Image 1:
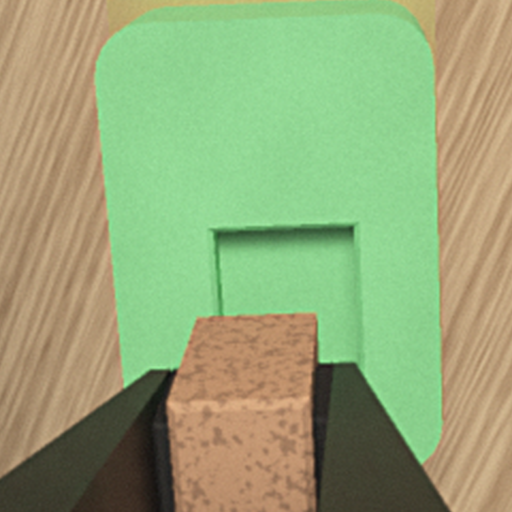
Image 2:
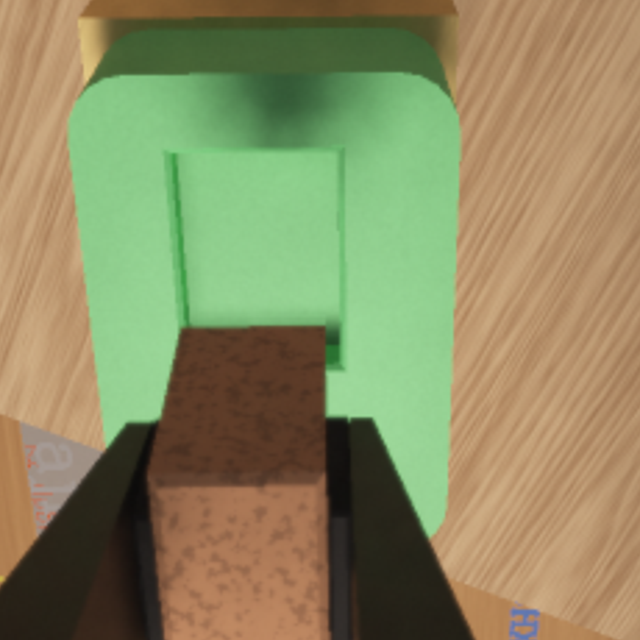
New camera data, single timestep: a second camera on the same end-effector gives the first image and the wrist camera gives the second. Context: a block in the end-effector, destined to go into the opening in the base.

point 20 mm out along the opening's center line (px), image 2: [252, 325]
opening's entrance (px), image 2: [259, 265]

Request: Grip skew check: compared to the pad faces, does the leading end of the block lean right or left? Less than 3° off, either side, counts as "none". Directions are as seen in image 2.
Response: none
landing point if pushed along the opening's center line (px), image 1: [278, 310]
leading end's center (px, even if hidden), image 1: [263, 402]
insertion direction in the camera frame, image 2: [-0.03, -0.51, 0.86]
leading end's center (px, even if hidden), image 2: [258, 423]
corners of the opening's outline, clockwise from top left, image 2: [170, 154], [338, 153], [340, 366], [187, 368]
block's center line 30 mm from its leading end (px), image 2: [244, 576]
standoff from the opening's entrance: 40.8 mm

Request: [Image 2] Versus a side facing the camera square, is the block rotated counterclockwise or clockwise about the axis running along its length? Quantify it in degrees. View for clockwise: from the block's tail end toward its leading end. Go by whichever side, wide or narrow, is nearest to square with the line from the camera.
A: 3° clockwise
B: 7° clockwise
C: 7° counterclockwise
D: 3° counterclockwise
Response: C
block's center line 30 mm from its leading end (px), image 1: [246, 497]

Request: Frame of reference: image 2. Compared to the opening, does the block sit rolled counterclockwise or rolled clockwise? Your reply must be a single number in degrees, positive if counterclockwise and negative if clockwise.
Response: 0
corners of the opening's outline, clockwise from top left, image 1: [212, 233], [353, 227], [361, 415], [226, 420]

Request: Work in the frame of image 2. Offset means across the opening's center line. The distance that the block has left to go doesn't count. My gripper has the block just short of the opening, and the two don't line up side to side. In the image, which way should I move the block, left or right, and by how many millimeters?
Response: Left, 1.9 mm

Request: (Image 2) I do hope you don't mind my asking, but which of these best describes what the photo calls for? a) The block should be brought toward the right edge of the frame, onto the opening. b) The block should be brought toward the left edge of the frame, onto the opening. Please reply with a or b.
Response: b
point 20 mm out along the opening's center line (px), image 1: [282, 368]
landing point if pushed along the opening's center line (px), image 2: [270, 283]

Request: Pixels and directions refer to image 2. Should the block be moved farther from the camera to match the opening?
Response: No

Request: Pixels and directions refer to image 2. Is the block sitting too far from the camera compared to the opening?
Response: Yes
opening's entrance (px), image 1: [288, 326]

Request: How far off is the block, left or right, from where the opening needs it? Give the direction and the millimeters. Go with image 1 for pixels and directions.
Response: 2.0 mm left

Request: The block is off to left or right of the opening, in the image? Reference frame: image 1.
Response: Left

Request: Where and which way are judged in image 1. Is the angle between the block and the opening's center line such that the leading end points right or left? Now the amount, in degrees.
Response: 0°
